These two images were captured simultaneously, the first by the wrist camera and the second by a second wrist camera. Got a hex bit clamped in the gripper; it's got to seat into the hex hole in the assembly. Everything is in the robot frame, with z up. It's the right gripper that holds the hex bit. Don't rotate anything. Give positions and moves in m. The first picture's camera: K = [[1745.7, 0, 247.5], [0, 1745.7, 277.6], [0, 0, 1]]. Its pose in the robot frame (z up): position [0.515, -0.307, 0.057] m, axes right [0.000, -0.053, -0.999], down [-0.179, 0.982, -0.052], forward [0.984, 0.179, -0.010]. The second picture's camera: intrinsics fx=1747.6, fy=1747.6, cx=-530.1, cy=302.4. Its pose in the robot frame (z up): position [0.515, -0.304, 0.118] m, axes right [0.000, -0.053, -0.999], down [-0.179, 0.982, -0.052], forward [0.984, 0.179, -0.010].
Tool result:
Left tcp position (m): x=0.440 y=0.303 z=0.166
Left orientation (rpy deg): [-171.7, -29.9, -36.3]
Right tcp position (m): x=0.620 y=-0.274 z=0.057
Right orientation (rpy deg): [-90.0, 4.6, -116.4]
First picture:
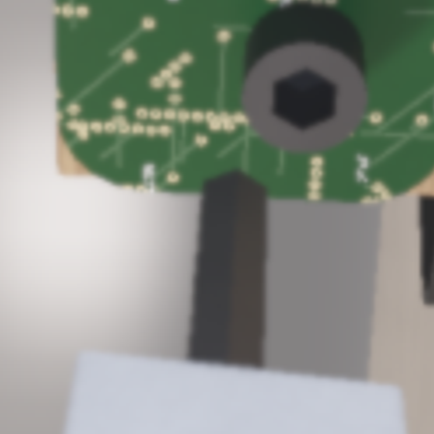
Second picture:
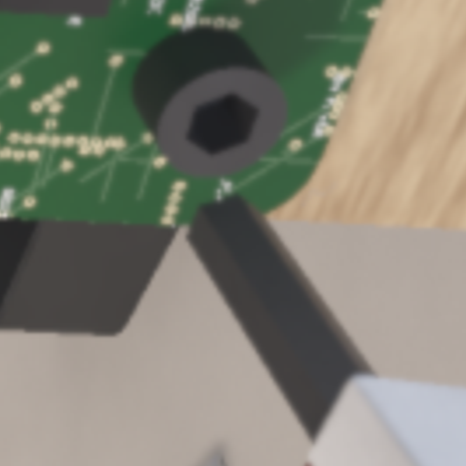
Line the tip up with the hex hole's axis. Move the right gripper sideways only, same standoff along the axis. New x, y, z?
x=0.620 y=-0.274 z=0.051
